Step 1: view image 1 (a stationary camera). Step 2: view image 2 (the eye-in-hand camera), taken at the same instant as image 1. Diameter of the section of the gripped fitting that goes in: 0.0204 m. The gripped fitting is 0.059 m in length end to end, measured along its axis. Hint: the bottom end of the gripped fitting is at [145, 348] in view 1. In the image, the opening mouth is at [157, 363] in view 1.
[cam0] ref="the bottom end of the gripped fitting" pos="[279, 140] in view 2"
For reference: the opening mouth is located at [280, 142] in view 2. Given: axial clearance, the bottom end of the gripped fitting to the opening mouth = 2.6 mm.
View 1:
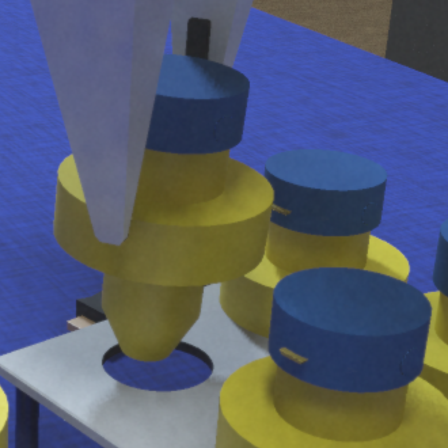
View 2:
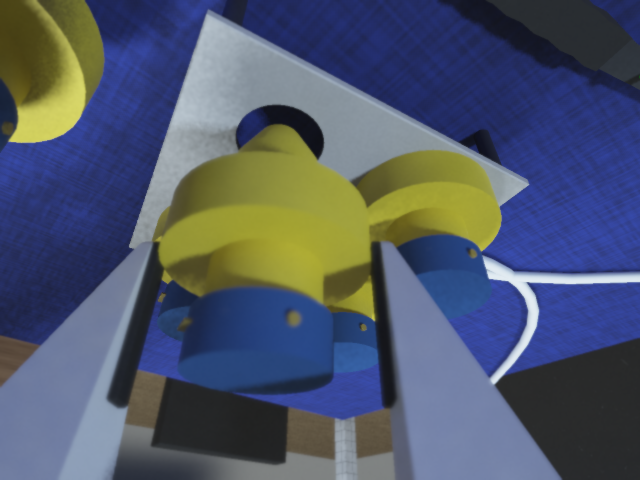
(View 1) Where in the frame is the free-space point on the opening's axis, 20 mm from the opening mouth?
[162, 275]
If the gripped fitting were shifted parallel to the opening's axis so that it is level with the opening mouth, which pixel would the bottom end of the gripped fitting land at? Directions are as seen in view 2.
[280, 134]
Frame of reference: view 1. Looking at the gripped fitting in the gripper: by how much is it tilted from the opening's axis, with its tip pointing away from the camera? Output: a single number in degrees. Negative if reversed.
2
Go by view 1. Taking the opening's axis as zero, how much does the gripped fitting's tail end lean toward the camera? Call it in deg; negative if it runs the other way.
2
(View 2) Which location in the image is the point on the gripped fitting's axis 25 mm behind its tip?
[272, 219]
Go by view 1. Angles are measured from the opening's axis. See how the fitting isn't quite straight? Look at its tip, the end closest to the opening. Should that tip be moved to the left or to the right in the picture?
Right
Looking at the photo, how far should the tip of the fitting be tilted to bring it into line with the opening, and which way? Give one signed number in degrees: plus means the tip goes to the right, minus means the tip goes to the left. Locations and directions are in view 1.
3°
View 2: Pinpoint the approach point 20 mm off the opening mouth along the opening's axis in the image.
[275, 198]
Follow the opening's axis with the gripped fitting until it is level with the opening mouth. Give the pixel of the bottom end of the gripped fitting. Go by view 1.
[145, 359]
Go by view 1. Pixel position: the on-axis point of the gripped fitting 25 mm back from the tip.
[158, 240]
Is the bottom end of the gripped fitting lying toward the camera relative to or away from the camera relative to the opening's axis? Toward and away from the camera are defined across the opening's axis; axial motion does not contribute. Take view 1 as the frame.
Away
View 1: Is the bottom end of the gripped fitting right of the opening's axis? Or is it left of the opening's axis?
Left
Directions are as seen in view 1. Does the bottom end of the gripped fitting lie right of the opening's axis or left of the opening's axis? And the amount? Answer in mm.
2.6 mm left
